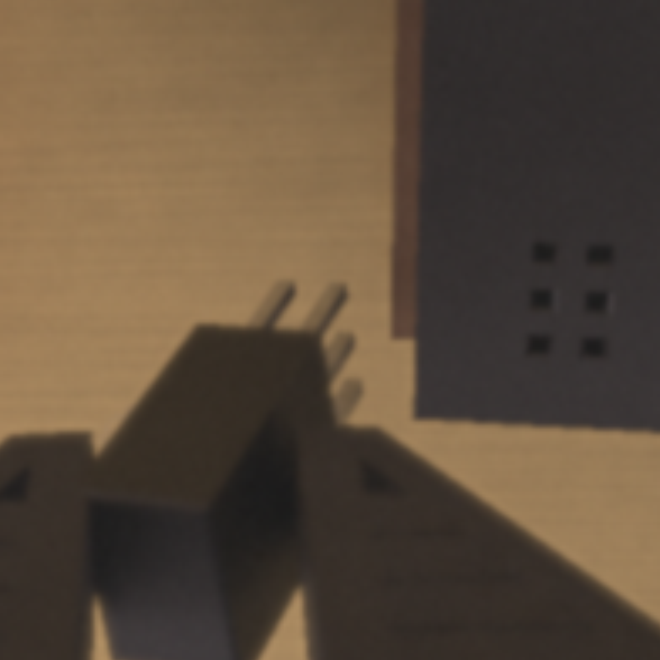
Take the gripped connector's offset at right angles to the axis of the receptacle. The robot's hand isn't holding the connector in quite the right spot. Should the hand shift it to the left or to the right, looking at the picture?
It should shift it to the right.
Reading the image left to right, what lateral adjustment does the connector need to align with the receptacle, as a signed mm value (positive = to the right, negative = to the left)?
+15.8 mm
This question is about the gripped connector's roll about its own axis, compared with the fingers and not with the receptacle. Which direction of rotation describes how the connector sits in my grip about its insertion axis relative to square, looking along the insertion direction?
Counterclockwise
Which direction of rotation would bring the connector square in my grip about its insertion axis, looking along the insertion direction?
Clockwise
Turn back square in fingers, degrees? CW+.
+9°
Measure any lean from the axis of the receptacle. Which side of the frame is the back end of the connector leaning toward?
Left
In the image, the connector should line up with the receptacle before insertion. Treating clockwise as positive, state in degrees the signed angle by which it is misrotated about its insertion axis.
-9°
